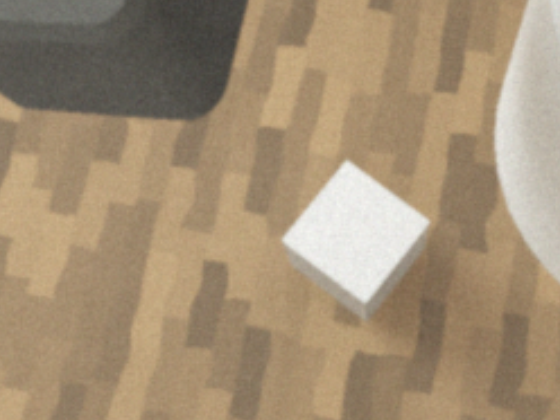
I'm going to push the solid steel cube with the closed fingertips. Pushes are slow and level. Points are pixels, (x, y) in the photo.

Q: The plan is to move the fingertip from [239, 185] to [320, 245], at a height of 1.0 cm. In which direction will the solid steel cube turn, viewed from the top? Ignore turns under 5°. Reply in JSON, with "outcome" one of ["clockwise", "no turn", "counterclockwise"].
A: {"outcome": "counterclockwise"}
